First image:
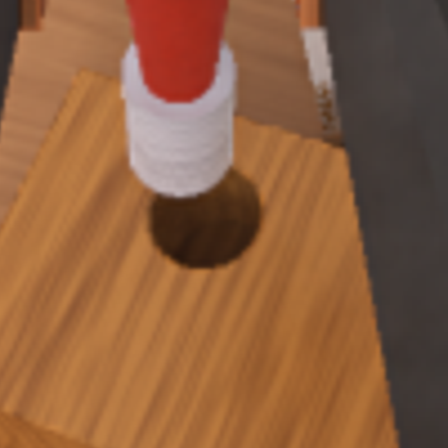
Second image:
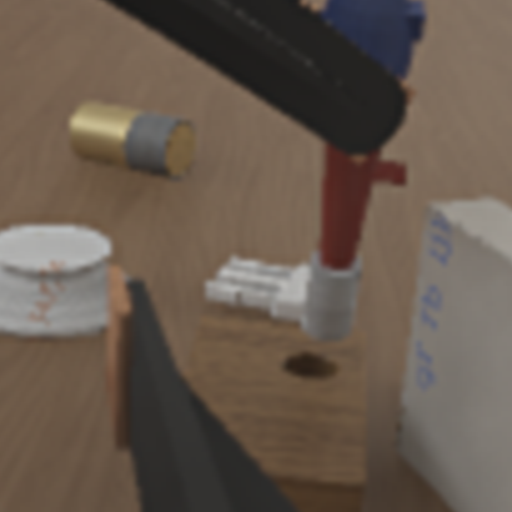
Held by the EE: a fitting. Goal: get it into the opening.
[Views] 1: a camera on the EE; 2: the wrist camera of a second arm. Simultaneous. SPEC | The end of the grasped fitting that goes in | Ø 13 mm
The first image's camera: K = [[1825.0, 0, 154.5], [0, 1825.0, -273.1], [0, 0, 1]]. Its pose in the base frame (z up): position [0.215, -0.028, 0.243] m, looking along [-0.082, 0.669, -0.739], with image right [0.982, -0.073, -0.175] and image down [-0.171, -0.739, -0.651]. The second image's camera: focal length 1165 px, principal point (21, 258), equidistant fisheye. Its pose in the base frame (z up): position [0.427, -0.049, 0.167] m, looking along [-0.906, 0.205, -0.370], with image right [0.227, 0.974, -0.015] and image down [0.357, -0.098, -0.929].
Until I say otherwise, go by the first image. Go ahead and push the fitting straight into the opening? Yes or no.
No. Swing the fitting's back end 8 deg left and 3 deg farther from the camera, pivoting on its lower end. Shift the fitting 4 mm closer to the camera. Then push it straight in.

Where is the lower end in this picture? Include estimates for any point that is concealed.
(180, 150)

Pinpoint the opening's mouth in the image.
(204, 213)

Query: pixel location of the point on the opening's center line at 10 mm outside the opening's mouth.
(191, 175)

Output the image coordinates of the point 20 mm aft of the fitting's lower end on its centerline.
(178, 67)

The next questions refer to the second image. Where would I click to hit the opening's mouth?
(310, 365)

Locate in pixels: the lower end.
(326, 328)

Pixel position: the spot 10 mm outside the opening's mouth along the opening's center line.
(314, 329)

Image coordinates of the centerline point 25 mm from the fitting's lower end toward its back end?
(339, 242)

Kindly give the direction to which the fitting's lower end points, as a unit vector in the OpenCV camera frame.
[0.01, 0.86, 0.51]

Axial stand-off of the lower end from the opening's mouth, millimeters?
9 mm

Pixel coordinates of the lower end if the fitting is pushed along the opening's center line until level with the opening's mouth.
(322, 361)

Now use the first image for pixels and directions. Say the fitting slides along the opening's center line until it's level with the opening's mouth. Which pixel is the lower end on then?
(192, 185)

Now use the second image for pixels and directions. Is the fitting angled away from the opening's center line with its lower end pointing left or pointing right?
Left

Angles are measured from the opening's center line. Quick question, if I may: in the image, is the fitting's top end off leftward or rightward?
It is off 3° rightward.

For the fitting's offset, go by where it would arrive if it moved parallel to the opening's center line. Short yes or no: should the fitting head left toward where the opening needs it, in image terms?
Yes
